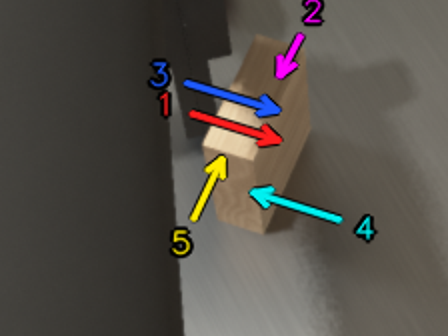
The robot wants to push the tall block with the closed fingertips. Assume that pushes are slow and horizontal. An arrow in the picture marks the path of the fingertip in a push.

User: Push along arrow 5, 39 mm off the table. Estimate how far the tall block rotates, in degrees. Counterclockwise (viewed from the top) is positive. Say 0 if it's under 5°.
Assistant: -6
